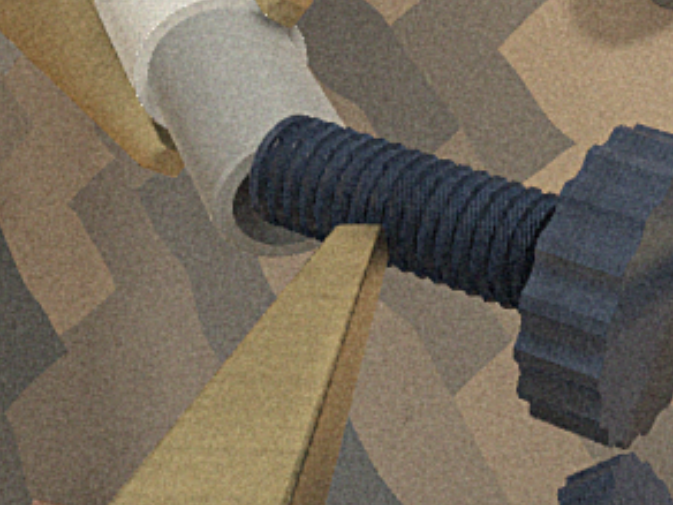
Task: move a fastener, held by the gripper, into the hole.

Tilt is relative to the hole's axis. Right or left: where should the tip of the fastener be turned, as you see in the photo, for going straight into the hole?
right
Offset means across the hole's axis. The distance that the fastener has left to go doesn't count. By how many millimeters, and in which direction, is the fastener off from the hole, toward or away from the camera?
6.9 mm toward the camera
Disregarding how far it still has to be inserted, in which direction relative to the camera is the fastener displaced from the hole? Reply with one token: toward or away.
toward
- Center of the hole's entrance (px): (294, 198)
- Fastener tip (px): (286, 168)
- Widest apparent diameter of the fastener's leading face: 114 px
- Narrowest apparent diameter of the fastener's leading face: 71 px
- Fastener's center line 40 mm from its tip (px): (640, 288)
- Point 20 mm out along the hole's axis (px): (362, 320)
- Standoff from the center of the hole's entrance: 3.2 mm
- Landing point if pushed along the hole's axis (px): (276, 150)
